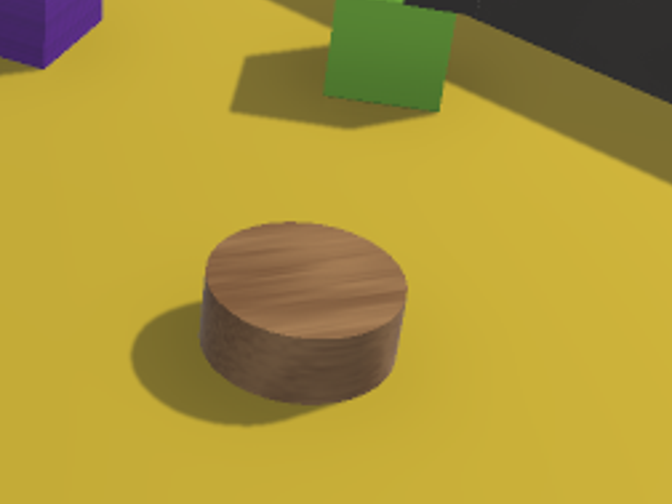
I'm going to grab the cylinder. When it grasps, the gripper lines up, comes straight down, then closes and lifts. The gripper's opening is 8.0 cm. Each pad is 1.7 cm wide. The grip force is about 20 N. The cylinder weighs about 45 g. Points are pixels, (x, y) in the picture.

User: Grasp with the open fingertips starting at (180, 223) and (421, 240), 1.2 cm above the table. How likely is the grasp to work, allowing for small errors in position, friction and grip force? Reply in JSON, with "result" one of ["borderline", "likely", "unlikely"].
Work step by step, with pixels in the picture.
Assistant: Way in: clear.
Between the pads: nothing. They close 0.6 cm to the side of it.
Answer: {"result": "unlikely"}
